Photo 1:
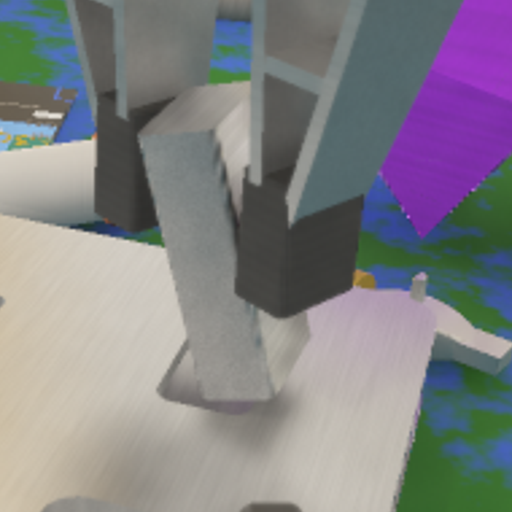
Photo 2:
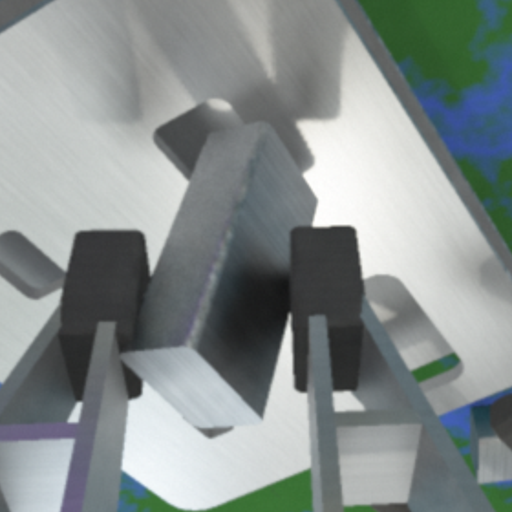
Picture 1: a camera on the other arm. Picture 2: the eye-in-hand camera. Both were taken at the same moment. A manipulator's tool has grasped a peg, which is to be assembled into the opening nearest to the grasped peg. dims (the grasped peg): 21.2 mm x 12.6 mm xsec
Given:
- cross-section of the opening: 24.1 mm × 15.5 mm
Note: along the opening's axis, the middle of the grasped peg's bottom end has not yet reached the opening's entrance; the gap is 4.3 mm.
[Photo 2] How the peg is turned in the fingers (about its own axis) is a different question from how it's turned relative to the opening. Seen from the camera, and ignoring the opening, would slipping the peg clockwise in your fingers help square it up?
Yes
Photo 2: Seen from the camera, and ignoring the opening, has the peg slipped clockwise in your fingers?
No
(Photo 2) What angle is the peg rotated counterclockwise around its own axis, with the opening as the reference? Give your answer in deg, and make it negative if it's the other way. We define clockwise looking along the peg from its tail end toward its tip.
-5
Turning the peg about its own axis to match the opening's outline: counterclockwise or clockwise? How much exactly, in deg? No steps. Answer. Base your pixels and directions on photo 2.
Counterclockwise, 5 degrees
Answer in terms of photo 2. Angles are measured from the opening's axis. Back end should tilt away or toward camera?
toward
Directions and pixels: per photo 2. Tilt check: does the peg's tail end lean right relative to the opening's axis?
No
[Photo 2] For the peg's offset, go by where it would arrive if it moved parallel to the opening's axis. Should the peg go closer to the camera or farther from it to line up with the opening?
Farther
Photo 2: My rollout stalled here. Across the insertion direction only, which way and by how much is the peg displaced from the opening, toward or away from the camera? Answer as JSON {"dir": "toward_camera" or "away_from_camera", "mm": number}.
{"dir": "toward_camera", "mm": 1.5}
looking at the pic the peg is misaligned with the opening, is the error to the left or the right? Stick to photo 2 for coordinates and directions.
to the right
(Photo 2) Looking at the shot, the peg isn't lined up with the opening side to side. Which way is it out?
Right
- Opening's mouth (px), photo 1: (218, 369)
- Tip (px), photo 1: (257, 365)
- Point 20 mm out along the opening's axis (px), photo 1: (230, 262)
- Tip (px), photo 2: (264, 170)
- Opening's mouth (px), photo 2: (223, 161)
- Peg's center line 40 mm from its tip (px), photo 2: (200, 368)
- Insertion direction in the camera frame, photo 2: [-0.09, -0.64, 0.76]
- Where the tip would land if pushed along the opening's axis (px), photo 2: (264, 155)
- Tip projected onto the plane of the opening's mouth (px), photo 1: (254, 387)
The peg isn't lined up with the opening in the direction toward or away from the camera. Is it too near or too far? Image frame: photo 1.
Too near
